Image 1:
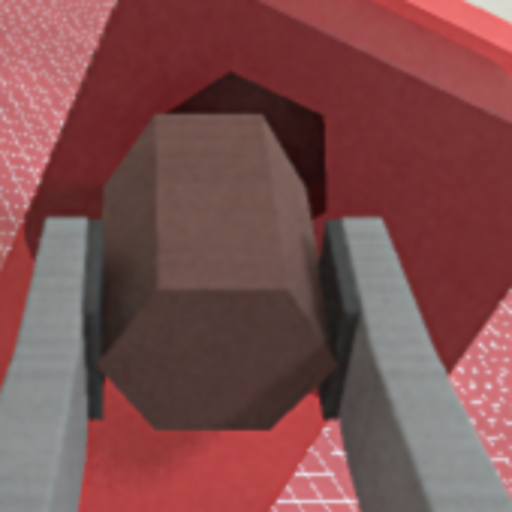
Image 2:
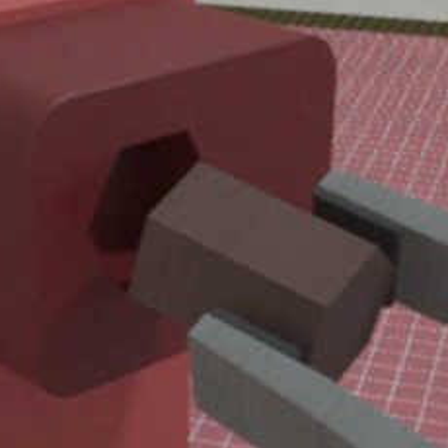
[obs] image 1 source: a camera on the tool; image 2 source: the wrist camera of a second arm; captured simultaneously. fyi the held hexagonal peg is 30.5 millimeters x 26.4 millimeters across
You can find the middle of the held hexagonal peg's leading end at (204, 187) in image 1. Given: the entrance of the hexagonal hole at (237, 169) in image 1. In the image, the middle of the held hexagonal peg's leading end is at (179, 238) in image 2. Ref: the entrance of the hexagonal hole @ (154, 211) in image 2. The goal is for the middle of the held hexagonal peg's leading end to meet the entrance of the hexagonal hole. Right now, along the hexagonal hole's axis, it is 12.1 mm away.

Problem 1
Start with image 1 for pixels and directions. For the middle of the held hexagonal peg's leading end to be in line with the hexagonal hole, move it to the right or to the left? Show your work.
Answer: Leading end at (204, 187), hexagonal hole at (237, 169)
Gap along the axis ≈ 12.1 mm
Pushed straight in, it lands at (209, 160)
Its miss has a component of 28.4 px to the left
Scale that way ≈ 6.16 px/mm
Offset = 28.4 / 6.16 = 4.6 mm
=> right
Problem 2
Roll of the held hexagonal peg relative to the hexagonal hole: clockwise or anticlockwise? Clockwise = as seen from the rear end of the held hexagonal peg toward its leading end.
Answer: anticlockwise
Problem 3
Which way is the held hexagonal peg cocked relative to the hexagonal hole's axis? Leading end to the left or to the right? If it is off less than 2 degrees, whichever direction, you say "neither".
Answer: left
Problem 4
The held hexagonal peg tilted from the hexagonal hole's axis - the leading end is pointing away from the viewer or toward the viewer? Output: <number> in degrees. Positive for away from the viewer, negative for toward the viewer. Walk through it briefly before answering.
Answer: If it were straight, the held hexagonal peg would be seen about 22° from end-on
It's seen about 38° from end-on
Its rear end leans 38 - 22 = 16° away from the viewer, so its leading end points toward the viewer
=> -16
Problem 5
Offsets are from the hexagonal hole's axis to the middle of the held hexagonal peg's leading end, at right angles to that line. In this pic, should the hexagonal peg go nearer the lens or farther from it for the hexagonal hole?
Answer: Farther
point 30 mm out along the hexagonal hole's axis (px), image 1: (227, 247)
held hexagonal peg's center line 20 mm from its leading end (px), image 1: (211, 278)
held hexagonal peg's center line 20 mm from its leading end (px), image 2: (271, 285)
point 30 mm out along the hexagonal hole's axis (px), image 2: (268, 259)
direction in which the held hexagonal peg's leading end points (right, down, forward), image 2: [-0.80, -0.45, 0.40]
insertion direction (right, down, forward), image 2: [-0.66, -0.35, 0.66]
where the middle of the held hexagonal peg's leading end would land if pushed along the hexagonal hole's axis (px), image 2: (135, 219)
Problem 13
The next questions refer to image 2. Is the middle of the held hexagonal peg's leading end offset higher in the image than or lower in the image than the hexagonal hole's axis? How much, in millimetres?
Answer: 2.9 mm lower
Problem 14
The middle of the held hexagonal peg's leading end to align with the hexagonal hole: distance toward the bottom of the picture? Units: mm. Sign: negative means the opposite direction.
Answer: -2.9
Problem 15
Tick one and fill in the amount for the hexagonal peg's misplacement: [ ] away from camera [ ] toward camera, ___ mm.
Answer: Toward camera, 3.7 mm
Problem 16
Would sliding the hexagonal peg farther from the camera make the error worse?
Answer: No
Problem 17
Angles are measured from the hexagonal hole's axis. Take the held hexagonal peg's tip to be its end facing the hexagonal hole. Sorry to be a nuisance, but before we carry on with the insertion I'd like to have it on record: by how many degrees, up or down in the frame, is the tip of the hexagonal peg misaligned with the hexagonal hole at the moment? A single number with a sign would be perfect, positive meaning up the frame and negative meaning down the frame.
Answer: +3°
